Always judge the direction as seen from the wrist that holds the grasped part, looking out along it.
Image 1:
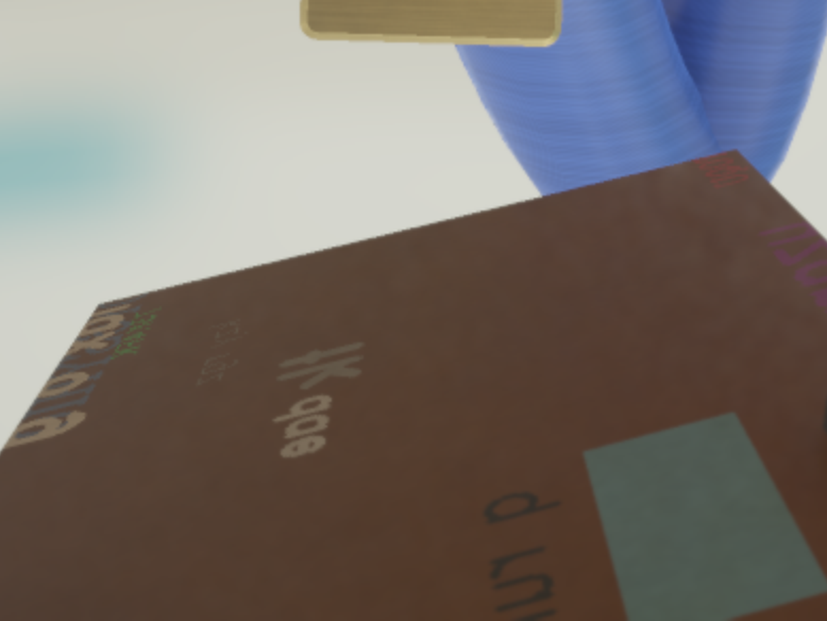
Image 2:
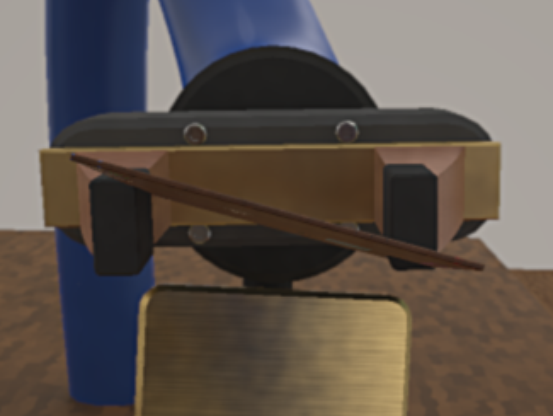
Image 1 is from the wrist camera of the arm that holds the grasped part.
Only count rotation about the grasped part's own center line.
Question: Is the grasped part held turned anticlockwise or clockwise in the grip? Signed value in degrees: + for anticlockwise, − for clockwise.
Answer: 16.0
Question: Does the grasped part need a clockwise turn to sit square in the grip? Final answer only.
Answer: Yes
